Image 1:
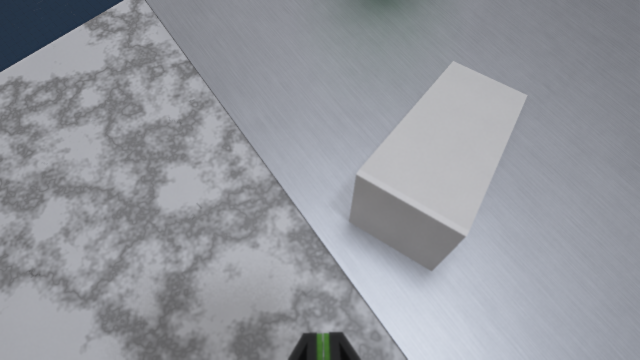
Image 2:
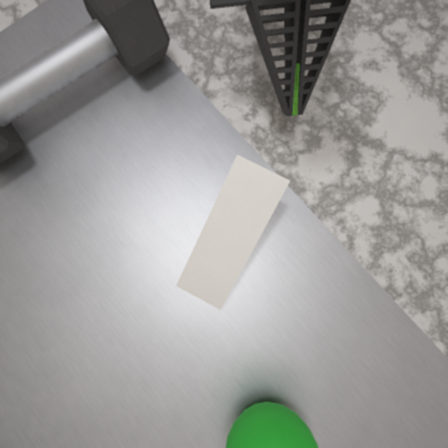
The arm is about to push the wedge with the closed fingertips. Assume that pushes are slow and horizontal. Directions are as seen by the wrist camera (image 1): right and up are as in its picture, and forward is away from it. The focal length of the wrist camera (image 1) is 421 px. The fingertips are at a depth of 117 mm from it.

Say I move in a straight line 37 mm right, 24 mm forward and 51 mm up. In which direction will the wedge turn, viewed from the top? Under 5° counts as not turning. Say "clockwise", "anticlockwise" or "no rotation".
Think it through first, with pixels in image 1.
The push goes from (323, 346) to (433, 165).
In image 1, it goes mostly up.
The center of mass is at (436, 164). Projected to the push's height, it's at (450, 137).
The push's line passes through the center of mass.
Pushing up, through the center of mass, slides it with almost no turn.
Answer: no rotation

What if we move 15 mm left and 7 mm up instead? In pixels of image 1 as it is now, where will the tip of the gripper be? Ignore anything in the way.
(268, 320)

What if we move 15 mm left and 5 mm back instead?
(268, 353)
